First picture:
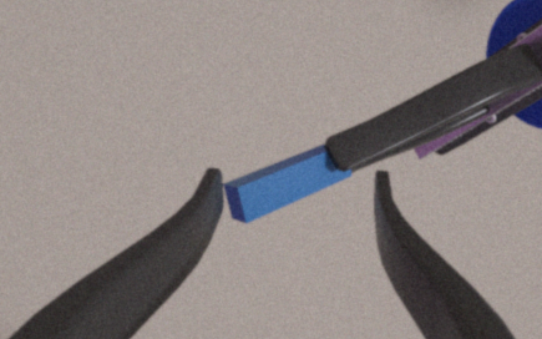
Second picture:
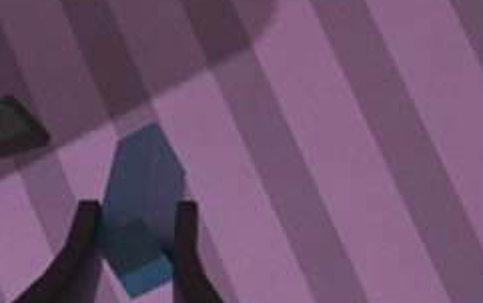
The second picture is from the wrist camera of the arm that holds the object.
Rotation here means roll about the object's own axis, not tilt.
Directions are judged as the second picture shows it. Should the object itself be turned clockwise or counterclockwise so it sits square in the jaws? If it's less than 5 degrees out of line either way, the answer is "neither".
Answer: clockwise

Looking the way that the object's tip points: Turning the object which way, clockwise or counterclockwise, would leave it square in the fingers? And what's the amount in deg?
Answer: 29 degrees clockwise

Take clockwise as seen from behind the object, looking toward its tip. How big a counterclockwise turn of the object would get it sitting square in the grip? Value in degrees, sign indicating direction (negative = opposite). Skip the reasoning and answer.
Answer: -29

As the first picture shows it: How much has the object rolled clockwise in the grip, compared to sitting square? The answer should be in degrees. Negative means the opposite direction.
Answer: 29
